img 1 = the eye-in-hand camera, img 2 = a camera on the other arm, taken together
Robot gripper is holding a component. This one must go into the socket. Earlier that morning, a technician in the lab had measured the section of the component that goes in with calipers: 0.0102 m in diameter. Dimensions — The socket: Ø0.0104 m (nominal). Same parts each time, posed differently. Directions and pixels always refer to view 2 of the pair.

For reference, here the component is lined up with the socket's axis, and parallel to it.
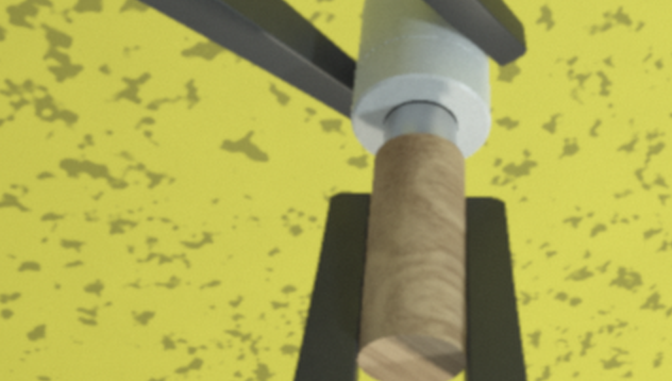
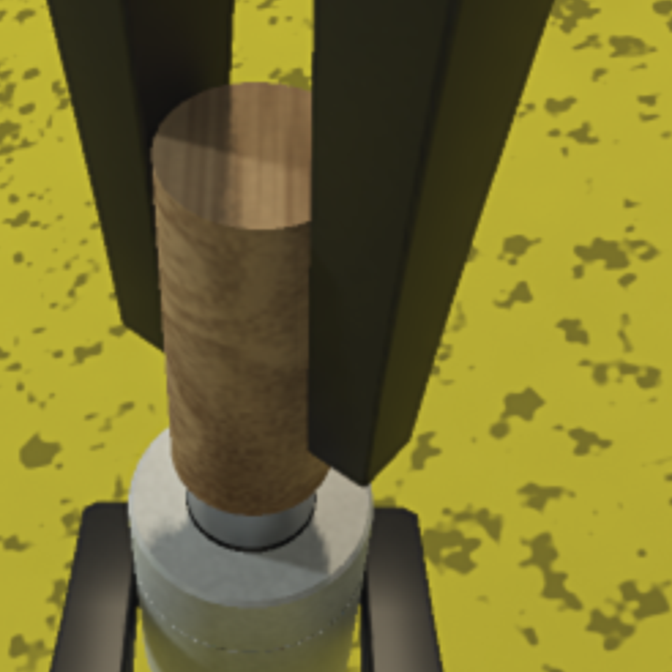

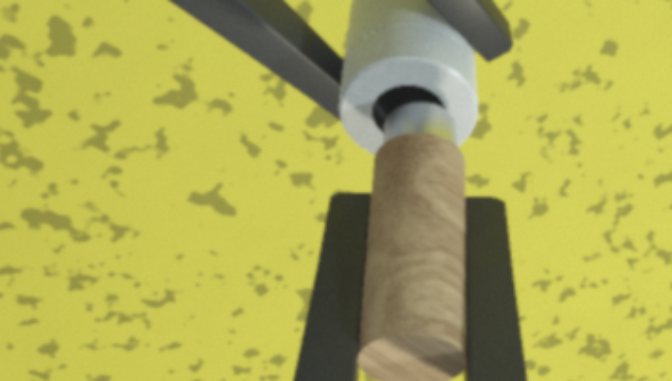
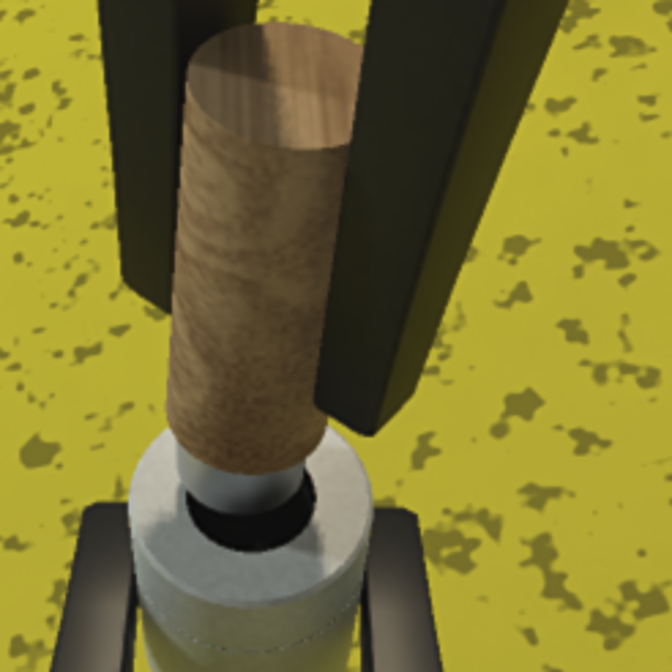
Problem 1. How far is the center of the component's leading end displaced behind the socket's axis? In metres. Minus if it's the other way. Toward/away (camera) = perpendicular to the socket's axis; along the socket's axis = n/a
0.0016

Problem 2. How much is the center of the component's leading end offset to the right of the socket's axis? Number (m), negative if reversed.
-0.0010

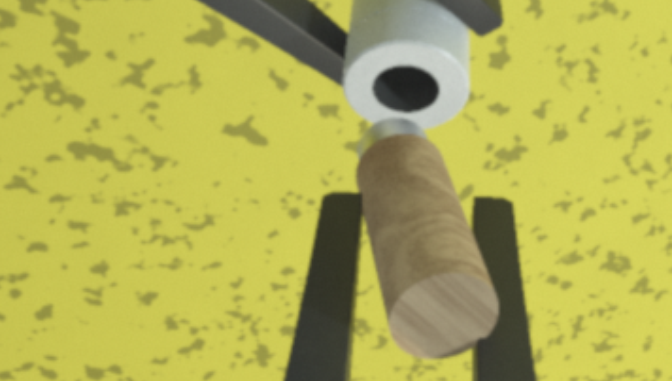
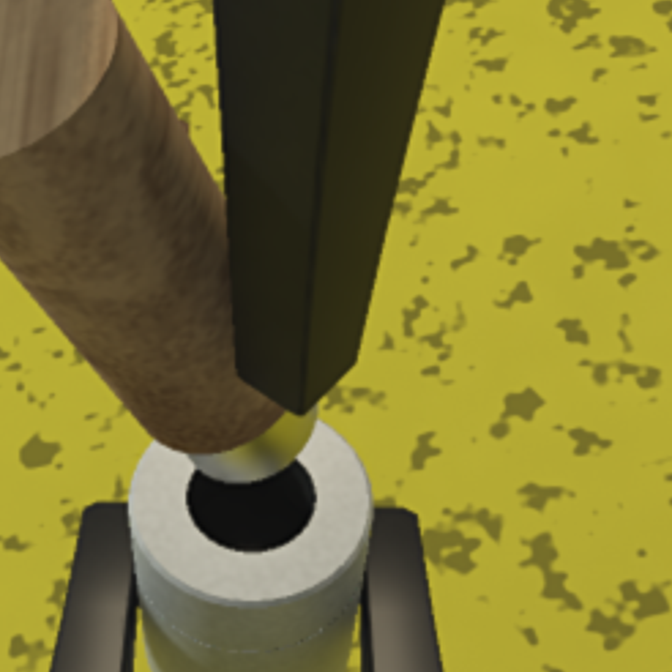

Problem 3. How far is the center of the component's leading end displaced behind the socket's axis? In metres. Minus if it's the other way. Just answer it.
-0.0024

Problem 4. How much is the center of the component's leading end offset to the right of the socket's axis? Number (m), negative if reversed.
-0.0001

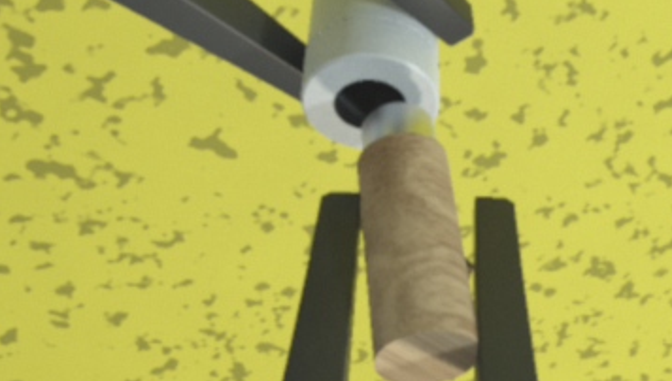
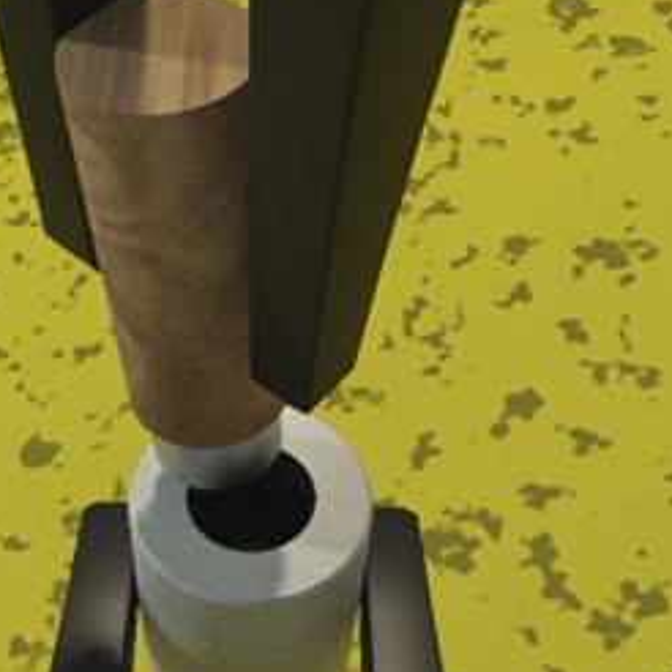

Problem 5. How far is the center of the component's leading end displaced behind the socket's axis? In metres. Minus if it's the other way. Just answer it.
0.0029

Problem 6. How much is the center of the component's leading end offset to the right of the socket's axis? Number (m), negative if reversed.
-0.0026
